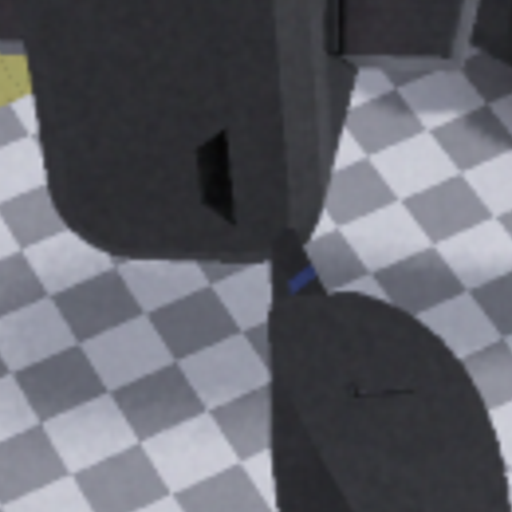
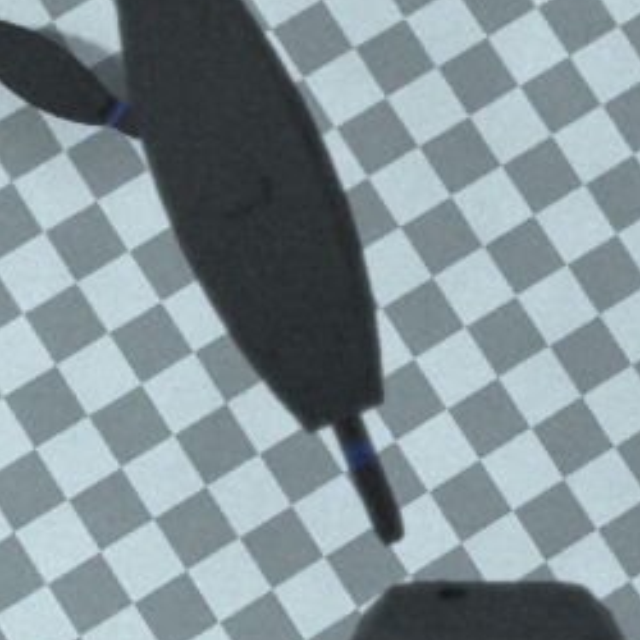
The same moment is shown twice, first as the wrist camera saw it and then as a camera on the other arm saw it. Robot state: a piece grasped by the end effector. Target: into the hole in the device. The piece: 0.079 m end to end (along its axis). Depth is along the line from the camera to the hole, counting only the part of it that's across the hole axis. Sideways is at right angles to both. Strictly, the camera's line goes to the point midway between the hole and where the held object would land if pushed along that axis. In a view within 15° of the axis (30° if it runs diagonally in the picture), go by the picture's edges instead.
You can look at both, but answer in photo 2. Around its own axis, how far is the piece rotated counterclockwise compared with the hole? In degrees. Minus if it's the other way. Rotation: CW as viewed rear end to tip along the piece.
-4
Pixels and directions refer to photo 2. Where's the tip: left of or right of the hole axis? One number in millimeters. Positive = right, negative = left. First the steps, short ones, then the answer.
Tip at (396, 539), hole at (453, 592)
Gap along the axis ≈ 3.1 mm
Pushed straight in, it lands at (397, 583)
Its miss has a component of 55.8 px left
Scale that way ≈ 14.28 px/mm
Offset = 55.8 / 14.28 = 3.9 mm
Answer: -3.9
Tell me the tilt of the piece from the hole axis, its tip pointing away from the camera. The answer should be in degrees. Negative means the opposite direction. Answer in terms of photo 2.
0
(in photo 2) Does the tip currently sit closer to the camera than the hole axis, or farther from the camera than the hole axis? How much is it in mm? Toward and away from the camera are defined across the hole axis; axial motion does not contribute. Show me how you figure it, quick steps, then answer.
Photo 2: tip at (396, 539), hole at (453, 592)
Photo 1: tip at (278, 259), hole at (214, 177)
Let g be the gap along the axis, d the offset away from photo 2's camera, and s the offset to the right in photo 2
s ≈ -3.9 mm
In photo 2 it looks 3.7 mm out along the axis: 0.99 g + 0.16 d = 3.7
In photo 1 it looks 3.3 mm out along the axis: 0.5 g + 0.79 d + 0.36 s = 3.3
Solving: g = 3.1 mm, d = 4.0 mm
Answer: Farther, 4.0 mm
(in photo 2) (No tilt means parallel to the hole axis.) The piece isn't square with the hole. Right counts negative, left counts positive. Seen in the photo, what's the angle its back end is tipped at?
21°
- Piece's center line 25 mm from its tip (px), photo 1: (384, 477)
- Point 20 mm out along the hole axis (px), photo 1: (156, 350)
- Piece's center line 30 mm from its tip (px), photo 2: (224, 116)
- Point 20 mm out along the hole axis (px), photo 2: (451, 289)
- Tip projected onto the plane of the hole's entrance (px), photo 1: (284, 235)
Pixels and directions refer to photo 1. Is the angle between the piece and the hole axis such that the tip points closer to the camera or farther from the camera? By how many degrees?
Farther, 8 degrees
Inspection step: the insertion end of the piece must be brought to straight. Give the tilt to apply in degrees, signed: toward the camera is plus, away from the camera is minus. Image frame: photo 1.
8°
